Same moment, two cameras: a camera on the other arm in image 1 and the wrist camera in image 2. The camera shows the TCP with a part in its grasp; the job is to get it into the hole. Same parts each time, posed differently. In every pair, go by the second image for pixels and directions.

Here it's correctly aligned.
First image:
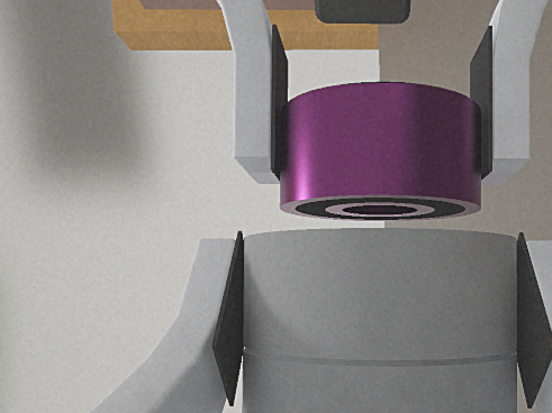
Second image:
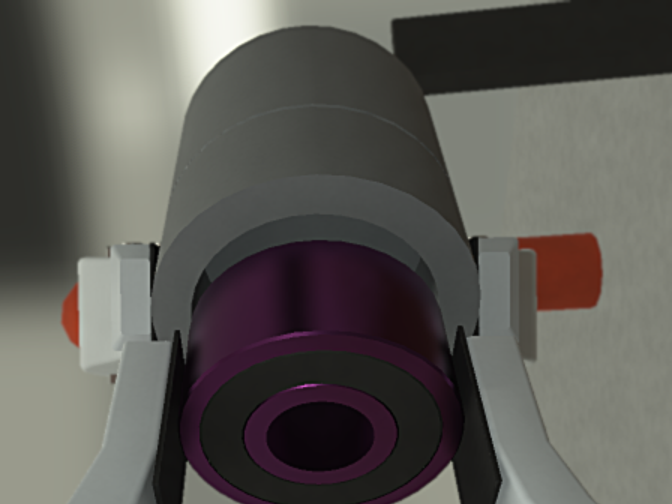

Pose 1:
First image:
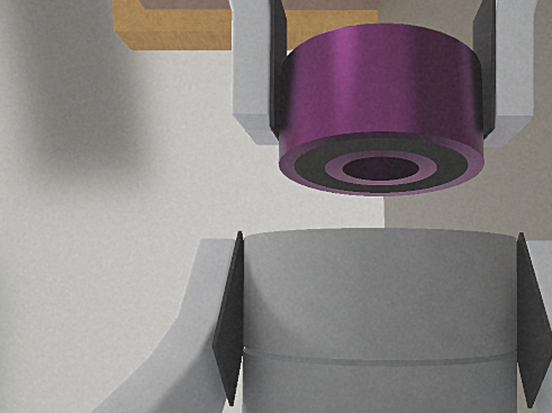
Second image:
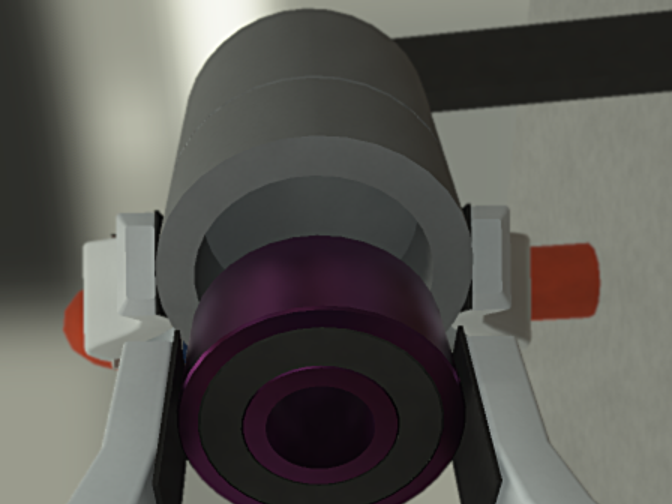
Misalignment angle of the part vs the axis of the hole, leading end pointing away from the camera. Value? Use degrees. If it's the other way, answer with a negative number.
7
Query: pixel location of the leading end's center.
[315, 348]
